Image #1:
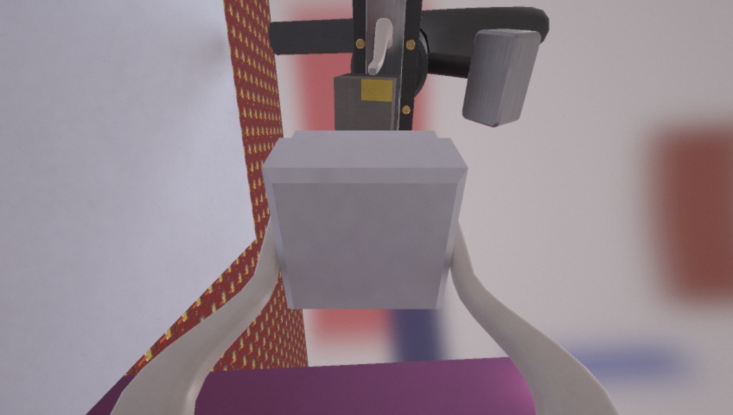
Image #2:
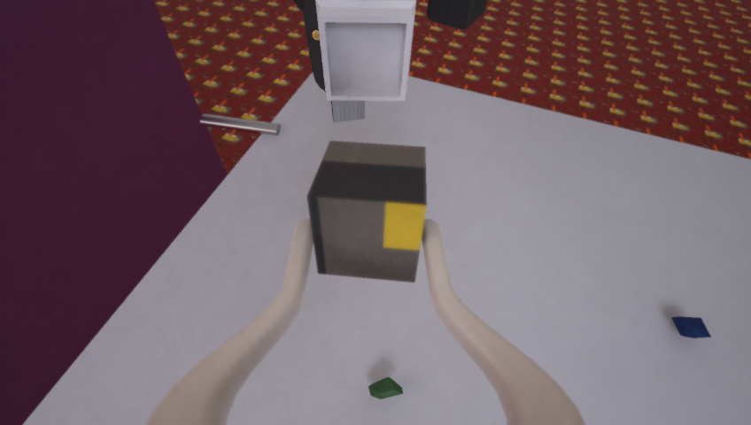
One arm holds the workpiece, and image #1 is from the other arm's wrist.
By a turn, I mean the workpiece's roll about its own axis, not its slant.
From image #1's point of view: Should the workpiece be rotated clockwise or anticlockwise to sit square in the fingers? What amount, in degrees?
0°

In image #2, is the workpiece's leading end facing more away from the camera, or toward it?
Away
